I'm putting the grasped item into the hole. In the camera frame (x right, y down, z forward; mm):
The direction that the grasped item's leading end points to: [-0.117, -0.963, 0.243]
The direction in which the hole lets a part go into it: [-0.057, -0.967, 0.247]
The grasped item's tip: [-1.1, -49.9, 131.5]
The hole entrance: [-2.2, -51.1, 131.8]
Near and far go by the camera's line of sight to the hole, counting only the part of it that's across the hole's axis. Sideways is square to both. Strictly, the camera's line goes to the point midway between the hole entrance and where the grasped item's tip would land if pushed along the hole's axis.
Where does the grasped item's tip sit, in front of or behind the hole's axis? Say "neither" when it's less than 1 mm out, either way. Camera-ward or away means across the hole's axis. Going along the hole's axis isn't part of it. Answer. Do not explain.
neither

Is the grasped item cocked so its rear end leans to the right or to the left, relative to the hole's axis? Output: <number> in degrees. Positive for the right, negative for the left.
+3

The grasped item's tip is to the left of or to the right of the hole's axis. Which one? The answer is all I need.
right
